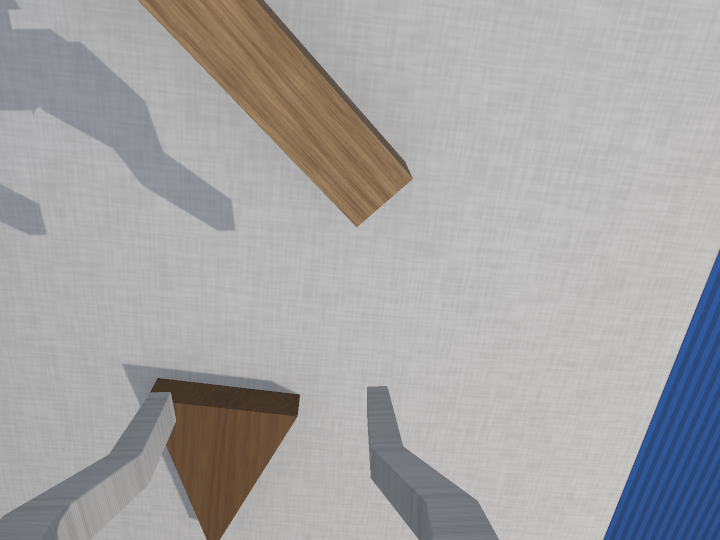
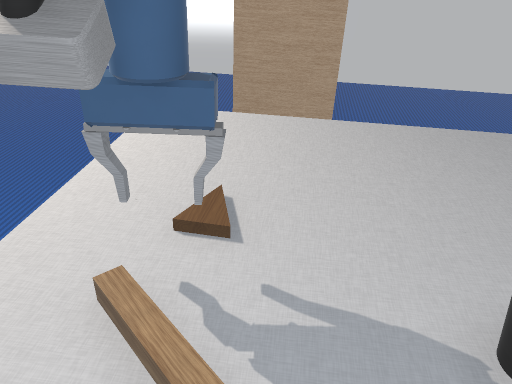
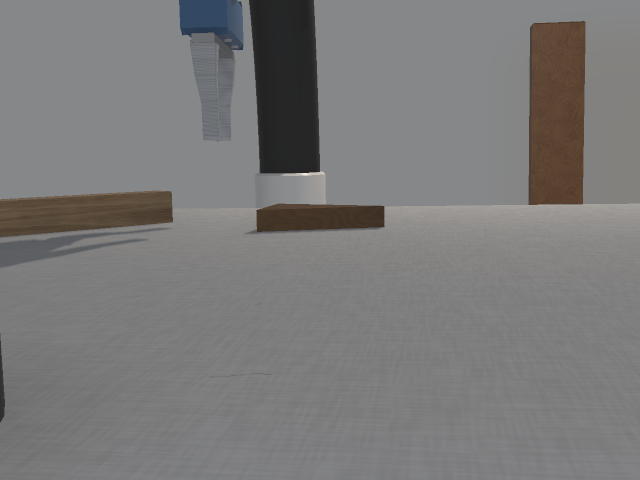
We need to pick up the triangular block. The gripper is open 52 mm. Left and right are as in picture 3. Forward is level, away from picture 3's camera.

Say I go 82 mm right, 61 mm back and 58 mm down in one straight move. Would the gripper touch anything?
Yes.
